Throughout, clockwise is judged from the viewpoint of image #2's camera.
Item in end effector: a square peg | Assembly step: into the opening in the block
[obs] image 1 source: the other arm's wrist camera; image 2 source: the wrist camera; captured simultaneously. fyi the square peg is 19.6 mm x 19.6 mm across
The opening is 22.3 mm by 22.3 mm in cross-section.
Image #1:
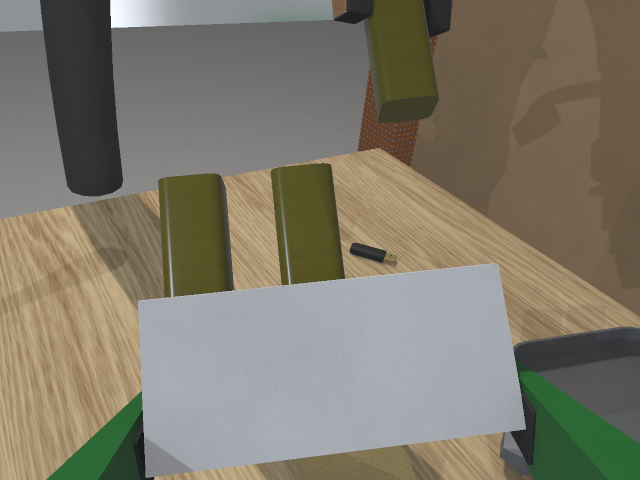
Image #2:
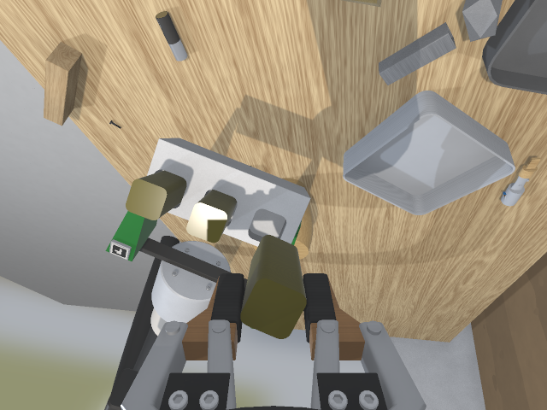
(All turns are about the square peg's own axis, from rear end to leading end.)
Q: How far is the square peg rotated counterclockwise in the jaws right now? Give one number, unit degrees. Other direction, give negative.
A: -25
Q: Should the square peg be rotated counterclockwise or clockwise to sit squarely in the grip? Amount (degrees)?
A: 25° counterclockwise
